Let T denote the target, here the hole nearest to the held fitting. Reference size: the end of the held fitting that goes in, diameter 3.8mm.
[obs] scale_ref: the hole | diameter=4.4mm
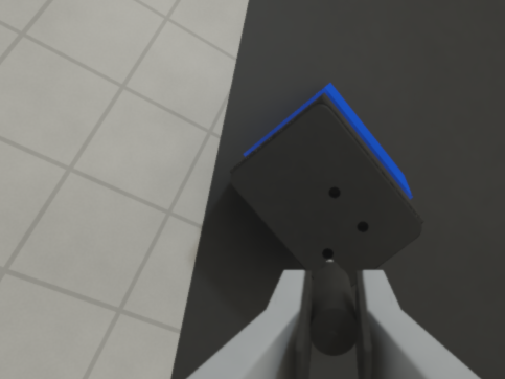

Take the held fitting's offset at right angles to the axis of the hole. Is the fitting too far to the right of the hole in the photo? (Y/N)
Y
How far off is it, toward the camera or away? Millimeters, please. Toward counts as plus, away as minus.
-1 mm
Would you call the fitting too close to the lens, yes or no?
No
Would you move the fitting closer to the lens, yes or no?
Yes
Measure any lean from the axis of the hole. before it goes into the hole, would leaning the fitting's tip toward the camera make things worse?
no
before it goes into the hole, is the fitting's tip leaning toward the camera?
no
